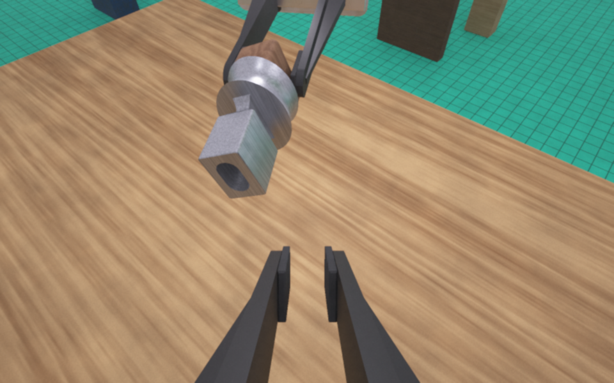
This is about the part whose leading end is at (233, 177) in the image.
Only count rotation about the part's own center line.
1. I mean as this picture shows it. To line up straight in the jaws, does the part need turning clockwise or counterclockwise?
clockwise

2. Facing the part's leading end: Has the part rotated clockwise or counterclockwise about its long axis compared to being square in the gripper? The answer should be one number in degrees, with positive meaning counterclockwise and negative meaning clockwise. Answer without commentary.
20
